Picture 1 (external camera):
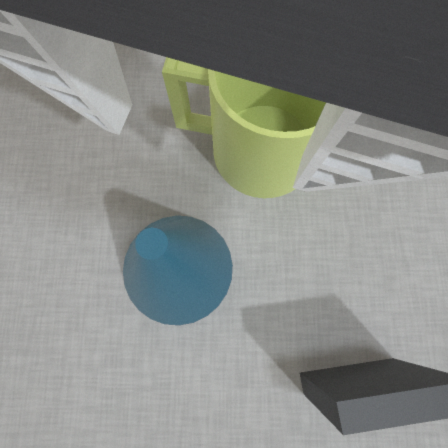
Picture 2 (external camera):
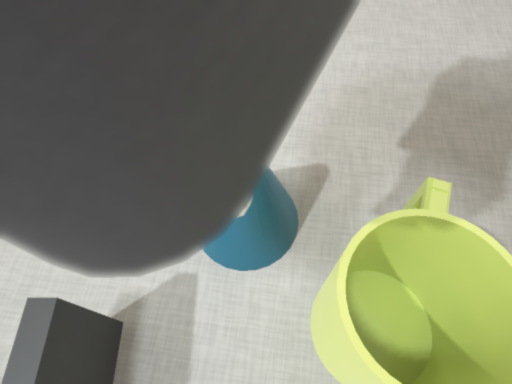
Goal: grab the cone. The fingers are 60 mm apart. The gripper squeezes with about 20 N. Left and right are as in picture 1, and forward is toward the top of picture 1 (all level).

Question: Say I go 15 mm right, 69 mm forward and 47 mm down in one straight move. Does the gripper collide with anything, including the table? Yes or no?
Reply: No
